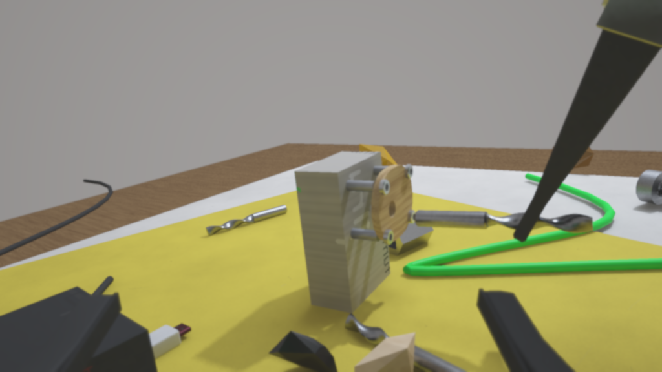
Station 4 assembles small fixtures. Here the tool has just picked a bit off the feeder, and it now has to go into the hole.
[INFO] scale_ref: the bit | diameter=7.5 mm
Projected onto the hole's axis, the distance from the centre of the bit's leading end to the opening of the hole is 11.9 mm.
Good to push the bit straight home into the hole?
No. Swing the bit's rear end 3° down in the image, pivoting on its leading end. Shift the bit 3.2 mm up in the image and 0.8 mm closer to the camera. Then guide it straight in.
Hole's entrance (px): [392, 209]
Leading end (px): [416, 218]
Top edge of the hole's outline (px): [392, 200]
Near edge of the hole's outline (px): [388, 208]
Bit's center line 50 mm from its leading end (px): [536, 222]
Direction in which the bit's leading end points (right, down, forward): [-0.85, 0.01, 0.53]
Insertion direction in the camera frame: [-0.85, -0.04, 0.52]
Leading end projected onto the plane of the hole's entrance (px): [392, 216]
